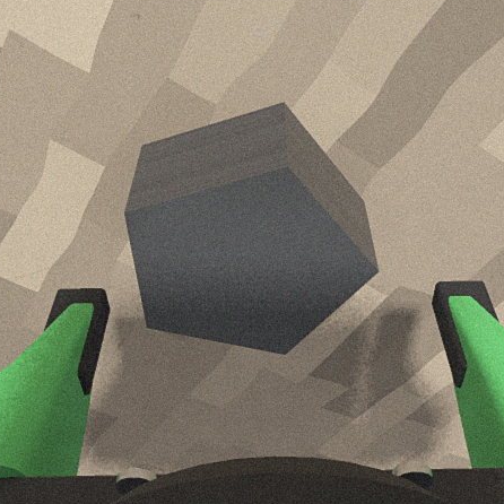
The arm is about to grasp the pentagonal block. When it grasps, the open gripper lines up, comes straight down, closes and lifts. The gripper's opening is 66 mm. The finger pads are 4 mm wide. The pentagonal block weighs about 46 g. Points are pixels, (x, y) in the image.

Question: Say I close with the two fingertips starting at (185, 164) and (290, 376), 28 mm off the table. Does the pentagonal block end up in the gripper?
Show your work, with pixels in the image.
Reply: Way in: clear.
Between the pads: nothing. They close 3 mm short of it.
Answer: No.
